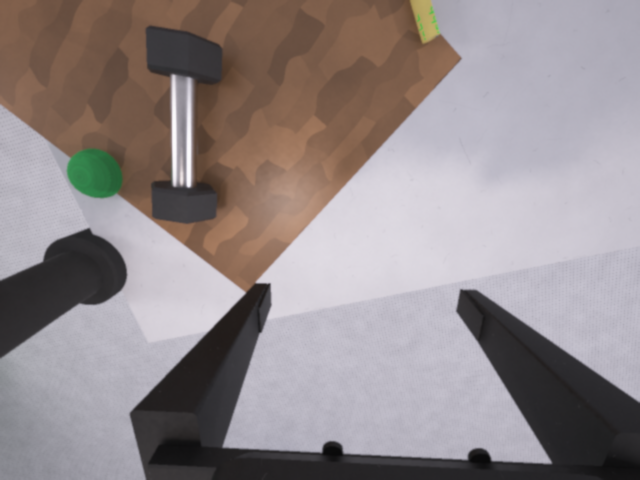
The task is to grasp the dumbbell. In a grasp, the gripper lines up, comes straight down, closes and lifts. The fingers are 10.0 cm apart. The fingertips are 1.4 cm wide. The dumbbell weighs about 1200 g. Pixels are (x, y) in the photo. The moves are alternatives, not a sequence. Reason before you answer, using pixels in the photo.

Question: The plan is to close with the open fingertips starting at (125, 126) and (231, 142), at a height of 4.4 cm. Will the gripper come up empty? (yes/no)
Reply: Way in: clear.
Between the pads: nothing. They close 0.2 cm short of it.
Answer: yes

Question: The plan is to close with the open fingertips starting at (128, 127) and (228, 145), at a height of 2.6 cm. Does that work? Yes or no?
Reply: Way in: clear.
The fingers overlap it by 1.6 cm from their tips.
Width at the pads: 2.3 cm
Once gripped, the pads press on it head-on.
Weight: about 1200 g
Center of mass: (184, 134), 0.3 cm horizontally from the middle of where it's gripped
The pads can hold that.
Answer: Yes

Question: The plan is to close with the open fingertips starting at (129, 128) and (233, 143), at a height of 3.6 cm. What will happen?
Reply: Way in: clear.
The fingers overlap it by 0.5 cm from their tips.
They meet a corner or a slope.
That's too steep for friction to hold.
Answer: It slips out of the fingers as they lift.

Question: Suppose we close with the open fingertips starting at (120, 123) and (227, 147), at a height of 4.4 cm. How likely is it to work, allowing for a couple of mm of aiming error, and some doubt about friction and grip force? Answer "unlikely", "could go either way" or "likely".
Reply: Way in: clear.
Between the pads: nothing. They close 0.2 cm short of it.
Answer: unlikely

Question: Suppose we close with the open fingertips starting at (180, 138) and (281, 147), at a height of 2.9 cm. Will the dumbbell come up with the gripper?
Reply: Way in: a finger hits the dumbbell at (174, 145).
Answer: No.

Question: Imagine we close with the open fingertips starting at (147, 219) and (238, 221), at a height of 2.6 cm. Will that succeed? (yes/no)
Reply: Way in: clear.
The fingers overlap it by 3.2 cm from their tips.
They meet a corner or a slope.
That's too steep for friction to hold.
Answer: no
